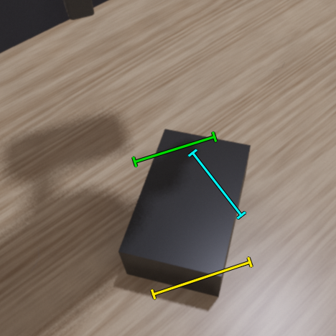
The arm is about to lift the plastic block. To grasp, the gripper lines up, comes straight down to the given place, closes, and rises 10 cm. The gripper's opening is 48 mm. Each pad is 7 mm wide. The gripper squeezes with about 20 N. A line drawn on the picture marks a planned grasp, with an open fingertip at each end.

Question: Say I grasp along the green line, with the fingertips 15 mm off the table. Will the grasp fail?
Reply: Yes
